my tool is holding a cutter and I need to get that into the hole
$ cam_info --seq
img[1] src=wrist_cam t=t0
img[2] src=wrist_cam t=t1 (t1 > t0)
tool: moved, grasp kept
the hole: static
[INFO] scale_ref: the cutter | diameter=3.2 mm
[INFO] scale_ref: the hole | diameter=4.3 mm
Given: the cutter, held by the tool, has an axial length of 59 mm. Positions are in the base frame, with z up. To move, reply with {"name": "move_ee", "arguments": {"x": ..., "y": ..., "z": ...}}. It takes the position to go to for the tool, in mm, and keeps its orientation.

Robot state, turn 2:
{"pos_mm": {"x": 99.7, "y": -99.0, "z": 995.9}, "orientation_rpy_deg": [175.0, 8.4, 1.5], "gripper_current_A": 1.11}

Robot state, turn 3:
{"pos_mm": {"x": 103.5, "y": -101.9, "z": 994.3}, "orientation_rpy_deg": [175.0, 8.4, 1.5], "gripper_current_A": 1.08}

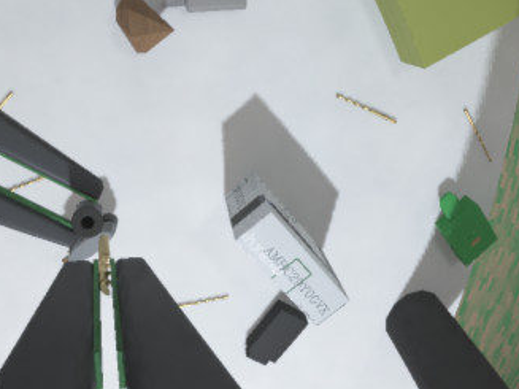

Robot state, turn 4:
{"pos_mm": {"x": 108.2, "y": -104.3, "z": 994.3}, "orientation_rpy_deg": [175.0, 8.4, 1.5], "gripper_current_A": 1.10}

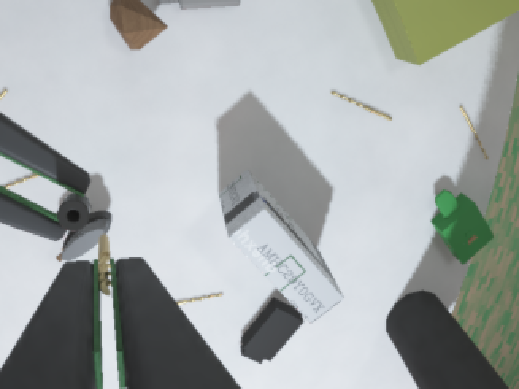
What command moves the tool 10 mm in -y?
{"name": "move_ee", "arguments": {"x": 108.2, "y": -114.3, "z": 994.3}}
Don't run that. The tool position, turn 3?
{"x": 103.5, "y": -101.9, "z": 994.3}
